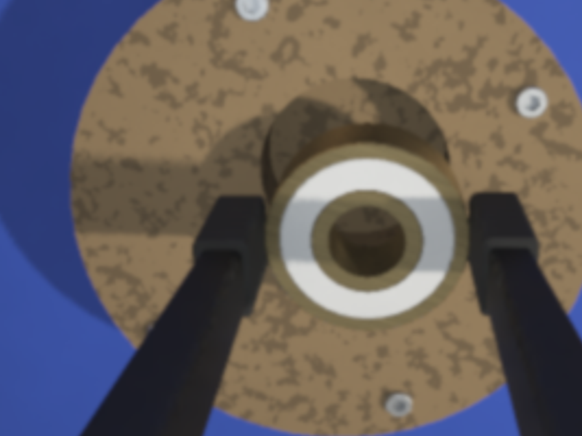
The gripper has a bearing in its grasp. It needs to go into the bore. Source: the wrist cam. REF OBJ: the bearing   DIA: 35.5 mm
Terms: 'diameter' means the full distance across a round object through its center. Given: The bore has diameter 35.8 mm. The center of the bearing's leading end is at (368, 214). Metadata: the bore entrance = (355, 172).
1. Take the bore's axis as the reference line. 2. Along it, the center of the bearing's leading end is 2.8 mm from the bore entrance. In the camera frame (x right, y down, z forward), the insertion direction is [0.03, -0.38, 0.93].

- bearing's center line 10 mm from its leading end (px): (367, 235)
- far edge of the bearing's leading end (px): (361, 297)
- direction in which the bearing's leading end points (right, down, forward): [0.03, -0.38, 0.93]
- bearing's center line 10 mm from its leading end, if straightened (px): (367, 235)
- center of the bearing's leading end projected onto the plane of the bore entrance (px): (368, 208)
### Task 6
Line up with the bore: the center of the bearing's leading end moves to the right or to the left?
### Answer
left
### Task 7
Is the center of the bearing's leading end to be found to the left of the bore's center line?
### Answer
no
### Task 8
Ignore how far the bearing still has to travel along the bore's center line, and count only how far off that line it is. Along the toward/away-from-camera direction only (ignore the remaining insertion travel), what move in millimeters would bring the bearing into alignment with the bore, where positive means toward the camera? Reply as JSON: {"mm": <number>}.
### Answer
{"mm": 7}
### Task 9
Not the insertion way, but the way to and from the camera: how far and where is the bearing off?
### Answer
7 mm too far from the camera
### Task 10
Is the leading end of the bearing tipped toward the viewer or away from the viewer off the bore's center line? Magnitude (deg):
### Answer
0°
